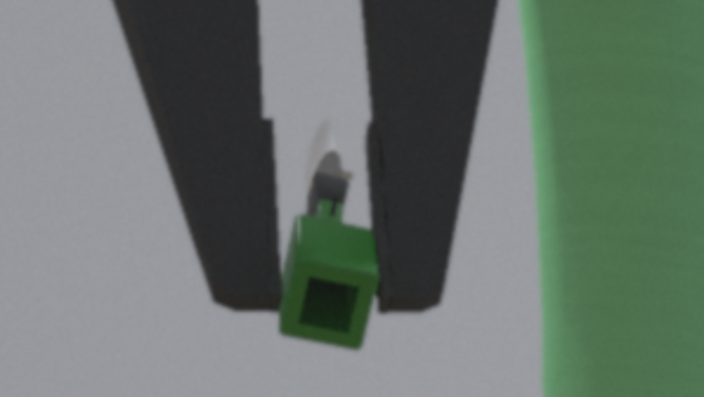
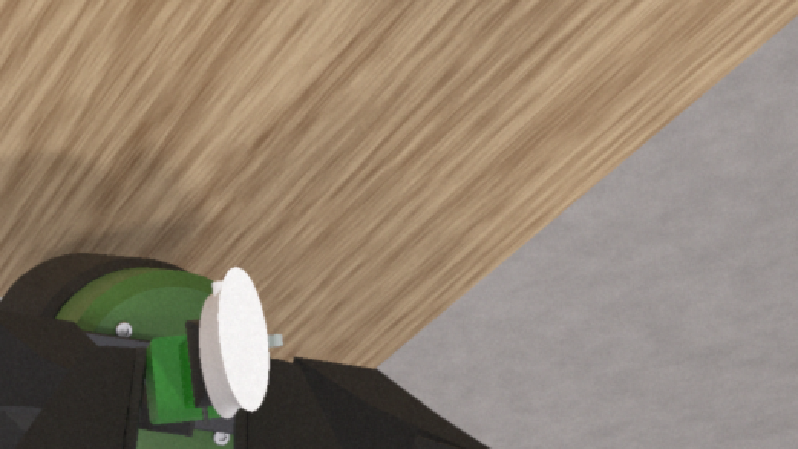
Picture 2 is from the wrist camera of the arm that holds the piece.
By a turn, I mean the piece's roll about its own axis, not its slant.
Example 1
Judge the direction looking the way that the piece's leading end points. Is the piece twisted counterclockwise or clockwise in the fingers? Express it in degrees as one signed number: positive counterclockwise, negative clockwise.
10
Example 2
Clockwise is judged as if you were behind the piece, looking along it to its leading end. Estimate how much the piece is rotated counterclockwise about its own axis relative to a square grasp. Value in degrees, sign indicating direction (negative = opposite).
10
